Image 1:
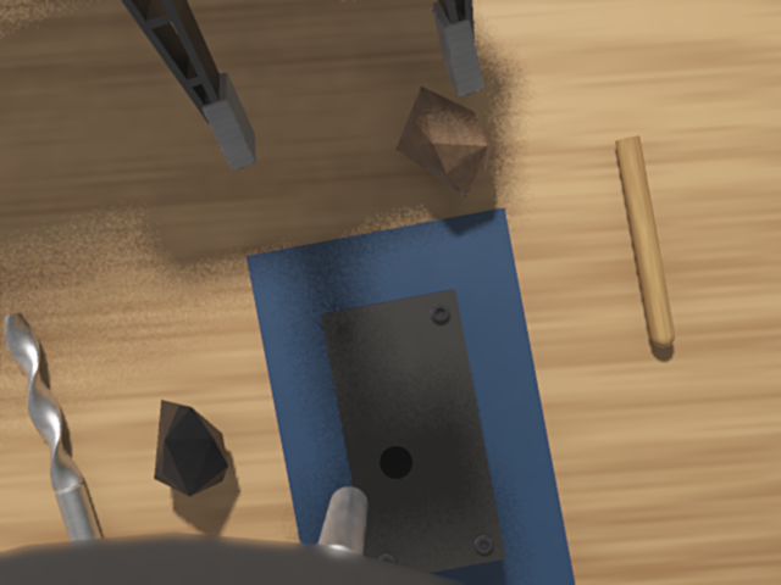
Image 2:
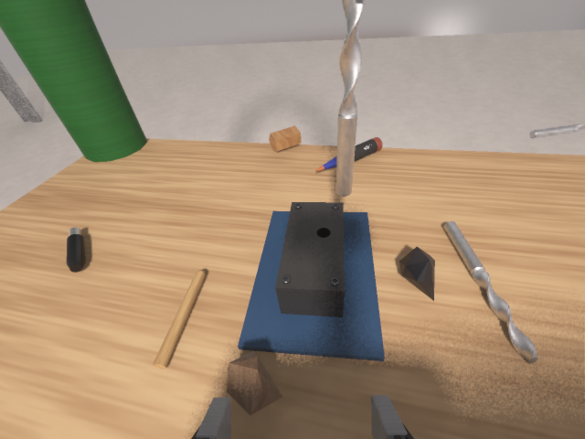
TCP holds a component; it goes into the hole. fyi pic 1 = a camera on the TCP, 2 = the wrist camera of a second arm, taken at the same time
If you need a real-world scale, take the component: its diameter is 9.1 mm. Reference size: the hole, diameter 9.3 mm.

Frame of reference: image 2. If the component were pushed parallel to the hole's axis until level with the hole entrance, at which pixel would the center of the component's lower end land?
x=341, y=231
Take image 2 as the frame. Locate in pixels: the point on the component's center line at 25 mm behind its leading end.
x=345, y=154
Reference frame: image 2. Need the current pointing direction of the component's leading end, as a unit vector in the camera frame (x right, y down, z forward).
[0.07, 0.73, 0.68]
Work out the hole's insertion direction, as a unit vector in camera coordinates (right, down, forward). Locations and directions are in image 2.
[0.07, 0.73, 0.68]
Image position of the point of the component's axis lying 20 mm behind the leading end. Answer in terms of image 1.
x=344, y=529
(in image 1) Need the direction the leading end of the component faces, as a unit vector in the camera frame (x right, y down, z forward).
[0.00, 0.00, 1.00]
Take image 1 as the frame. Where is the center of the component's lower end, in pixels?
x=349, y=504
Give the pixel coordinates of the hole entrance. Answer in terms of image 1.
x=396, y=462
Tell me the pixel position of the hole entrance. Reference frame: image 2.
x=323, y=232
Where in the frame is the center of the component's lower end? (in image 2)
x=343, y=192
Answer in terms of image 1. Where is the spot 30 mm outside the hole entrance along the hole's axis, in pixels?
x=397, y=488
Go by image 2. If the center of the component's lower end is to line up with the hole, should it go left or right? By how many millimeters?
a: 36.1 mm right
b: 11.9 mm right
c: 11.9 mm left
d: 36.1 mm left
c
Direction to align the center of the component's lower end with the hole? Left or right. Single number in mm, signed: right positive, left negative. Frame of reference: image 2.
-11.9
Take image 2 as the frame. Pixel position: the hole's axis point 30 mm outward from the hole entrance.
x=323, y=196
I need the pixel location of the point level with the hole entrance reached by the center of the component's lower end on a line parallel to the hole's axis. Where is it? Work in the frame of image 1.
x=355, y=474
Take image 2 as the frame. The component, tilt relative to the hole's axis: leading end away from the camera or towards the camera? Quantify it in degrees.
0°
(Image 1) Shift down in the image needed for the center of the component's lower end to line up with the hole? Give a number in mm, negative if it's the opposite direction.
-3.3
